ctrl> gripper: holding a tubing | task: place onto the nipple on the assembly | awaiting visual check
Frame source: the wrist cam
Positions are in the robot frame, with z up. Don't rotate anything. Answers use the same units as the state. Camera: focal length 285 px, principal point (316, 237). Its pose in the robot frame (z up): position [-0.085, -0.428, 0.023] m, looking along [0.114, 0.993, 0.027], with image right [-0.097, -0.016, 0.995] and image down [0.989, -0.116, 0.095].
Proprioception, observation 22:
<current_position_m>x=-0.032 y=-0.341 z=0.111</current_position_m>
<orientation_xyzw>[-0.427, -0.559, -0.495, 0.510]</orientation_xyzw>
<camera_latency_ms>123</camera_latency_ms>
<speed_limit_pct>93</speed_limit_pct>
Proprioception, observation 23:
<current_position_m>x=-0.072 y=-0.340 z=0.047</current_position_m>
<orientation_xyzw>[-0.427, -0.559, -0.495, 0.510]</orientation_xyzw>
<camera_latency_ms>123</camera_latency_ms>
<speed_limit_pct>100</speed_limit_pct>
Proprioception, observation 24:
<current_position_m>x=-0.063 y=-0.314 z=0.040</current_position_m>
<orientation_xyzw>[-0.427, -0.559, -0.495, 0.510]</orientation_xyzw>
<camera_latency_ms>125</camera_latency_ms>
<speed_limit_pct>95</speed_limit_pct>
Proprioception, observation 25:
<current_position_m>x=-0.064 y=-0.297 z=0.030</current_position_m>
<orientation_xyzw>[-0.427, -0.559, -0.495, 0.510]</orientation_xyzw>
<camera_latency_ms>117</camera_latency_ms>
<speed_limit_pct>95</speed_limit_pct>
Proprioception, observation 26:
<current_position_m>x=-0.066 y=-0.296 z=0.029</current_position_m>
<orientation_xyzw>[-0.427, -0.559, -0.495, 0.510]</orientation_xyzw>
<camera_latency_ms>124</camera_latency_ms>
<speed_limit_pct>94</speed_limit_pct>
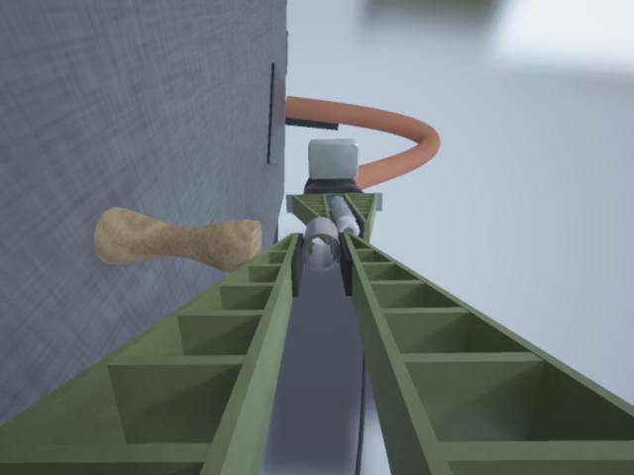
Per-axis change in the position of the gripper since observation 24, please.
x=-0.003 y=0.018 z=-0.011

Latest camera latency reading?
124 ms

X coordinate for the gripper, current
-0.066 m

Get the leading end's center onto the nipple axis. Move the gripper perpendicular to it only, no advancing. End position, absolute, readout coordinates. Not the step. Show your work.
Now at x=-0.066 y=-0.296 z=0.029
Move by x=0.001 y=0.000 z=0.015
x: -0.066 + 0.001 = -0.065
y: -0.296 + 0.000 = -0.296
z: 0.029 + 0.015 = 0.044
=> x=-0.065 y=-0.296 z=0.044
